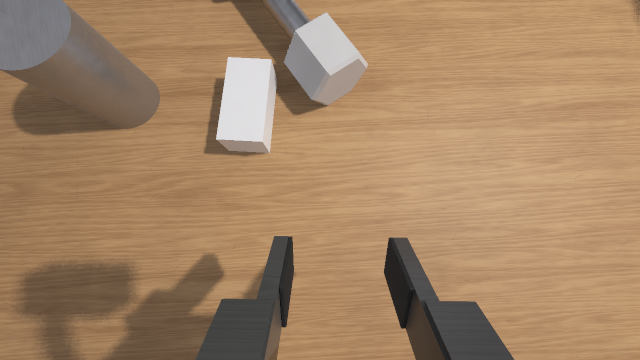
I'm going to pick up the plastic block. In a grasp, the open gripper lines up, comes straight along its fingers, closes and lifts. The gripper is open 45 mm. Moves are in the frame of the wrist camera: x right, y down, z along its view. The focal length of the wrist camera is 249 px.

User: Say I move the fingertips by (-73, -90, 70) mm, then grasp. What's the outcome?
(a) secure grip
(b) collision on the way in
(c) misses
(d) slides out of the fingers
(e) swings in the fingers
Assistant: c
